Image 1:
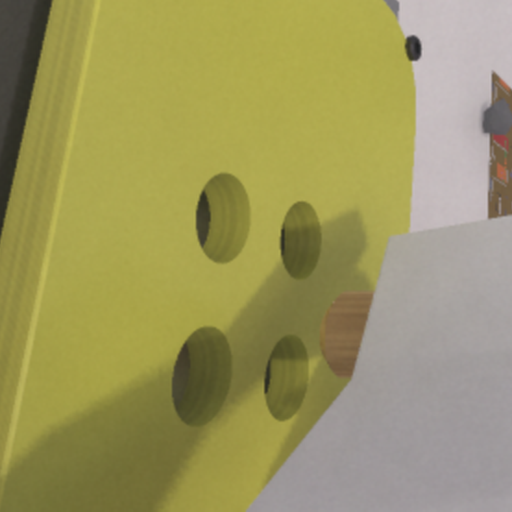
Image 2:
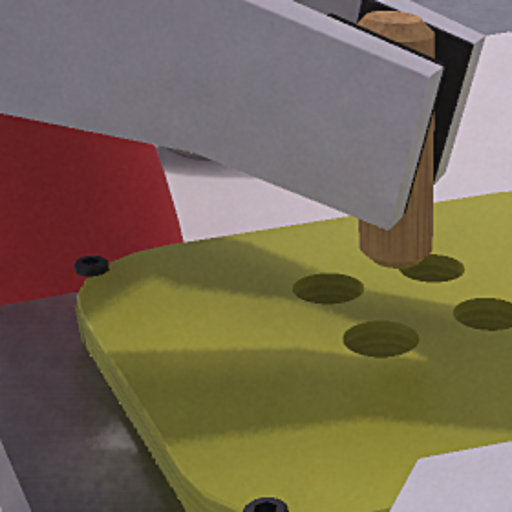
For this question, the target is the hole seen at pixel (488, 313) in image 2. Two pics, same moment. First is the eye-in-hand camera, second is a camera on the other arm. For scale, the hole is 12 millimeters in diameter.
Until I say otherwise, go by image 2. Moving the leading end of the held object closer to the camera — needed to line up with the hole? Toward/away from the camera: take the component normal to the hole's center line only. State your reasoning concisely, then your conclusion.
Image 2: tip at x=396, y=258, hole at x=488, y=313
Image 1: tip at x=333, y=333, hole at x=301, y=240
Let g be the gap along the axis, d the offset away from image 2's camera, and s the offset to the right in image 2
s ≈ -15.1 mm
In image 2 it looks 8.0 mm out along the axis: 0.89 g + 0.46 d + 0.02 s = 8.0
In image 1 it looks 4.5 mm out along the axis: 0.86 g - 0.4 d + 0.32 s = 4.5
Solving: g = 10.1 mm, d = -1.6 mm
Final answer: no
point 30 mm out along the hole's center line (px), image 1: x=486, y=235
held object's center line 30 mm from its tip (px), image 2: x=394, y=65
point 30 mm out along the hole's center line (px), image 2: x=496, y=137
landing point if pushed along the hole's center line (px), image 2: x=397, y=315
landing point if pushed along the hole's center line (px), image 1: x=269, y=332
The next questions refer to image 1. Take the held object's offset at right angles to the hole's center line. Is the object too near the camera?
Yes
